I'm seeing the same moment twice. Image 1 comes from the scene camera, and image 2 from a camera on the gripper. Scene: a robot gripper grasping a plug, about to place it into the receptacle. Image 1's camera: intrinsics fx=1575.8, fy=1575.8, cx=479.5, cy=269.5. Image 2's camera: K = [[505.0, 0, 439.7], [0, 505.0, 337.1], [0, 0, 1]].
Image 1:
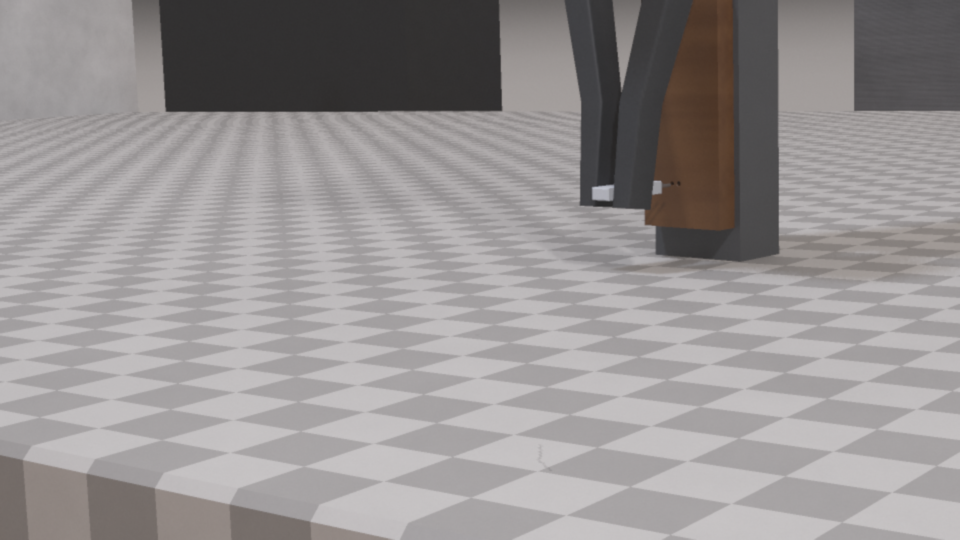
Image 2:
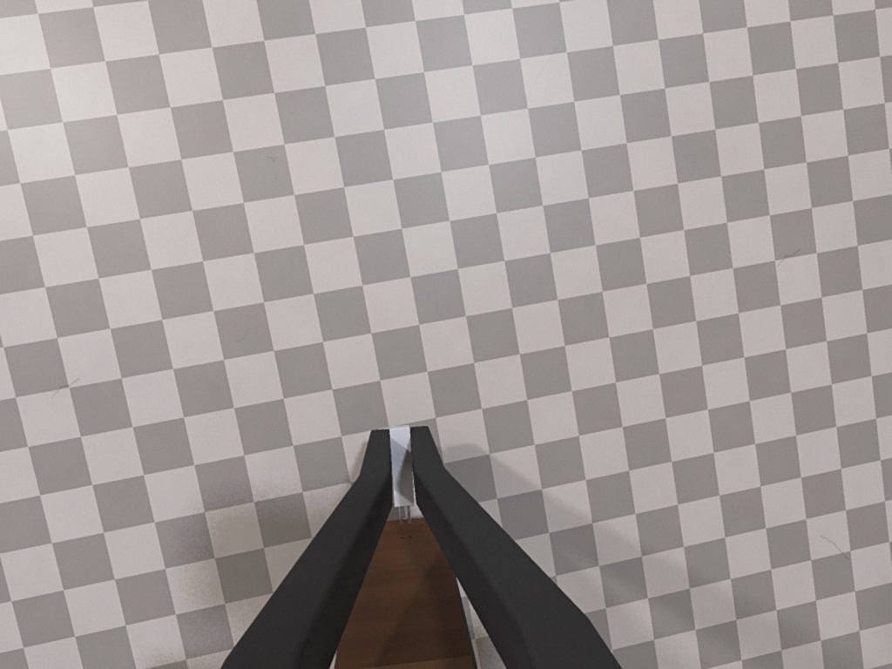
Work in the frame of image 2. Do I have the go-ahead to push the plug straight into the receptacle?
Yes. It's lined up and straight, so guide it straight in.
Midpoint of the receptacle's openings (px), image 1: (675, 183)
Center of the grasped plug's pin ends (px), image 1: (666, 184)
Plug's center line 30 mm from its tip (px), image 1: (601, 194)
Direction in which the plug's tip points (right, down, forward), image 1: [0.70, -0.12, 0.71]
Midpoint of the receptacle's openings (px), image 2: (406, 536)
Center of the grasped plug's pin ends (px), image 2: (405, 523)
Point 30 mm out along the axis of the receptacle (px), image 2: (400, 442)
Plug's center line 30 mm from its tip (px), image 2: (399, 428)
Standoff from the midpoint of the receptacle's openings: 4 mm
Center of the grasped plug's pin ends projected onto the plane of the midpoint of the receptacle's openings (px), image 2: (406, 536)
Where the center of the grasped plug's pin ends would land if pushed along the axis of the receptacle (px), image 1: (675, 183)
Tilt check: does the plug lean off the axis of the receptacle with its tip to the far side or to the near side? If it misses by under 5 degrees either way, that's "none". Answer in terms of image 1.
none
